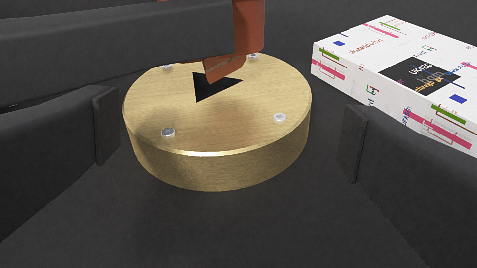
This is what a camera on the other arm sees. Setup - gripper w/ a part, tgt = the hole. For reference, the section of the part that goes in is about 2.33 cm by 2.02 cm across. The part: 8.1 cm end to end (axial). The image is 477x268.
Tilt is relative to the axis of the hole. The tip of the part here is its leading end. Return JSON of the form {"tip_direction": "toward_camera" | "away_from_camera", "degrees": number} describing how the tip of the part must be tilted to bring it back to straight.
{"tip_direction": "toward_camera", "degrees": 3.4}
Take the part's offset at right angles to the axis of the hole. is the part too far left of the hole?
no
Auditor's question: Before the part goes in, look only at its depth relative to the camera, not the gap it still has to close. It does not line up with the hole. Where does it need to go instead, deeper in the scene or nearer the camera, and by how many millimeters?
Deeper in the scene, 4.2 mm
